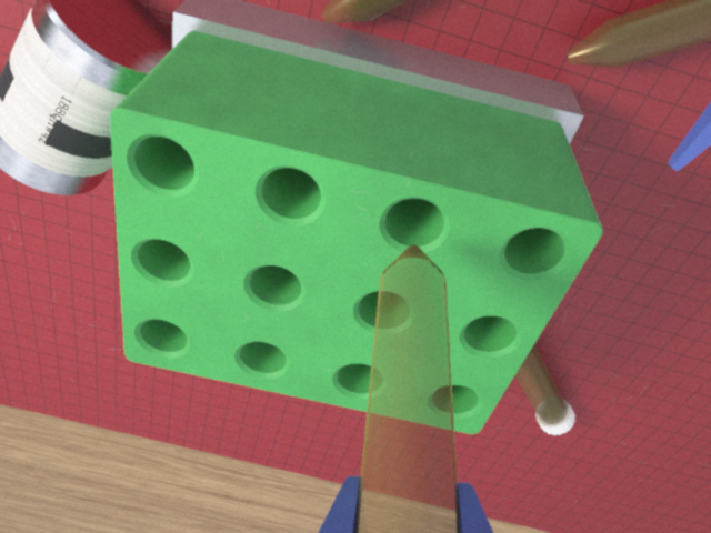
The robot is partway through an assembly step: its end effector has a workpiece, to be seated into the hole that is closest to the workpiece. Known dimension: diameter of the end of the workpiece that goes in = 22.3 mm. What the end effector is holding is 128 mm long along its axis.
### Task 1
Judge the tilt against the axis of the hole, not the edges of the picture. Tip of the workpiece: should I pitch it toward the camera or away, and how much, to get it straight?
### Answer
Toward, 4°
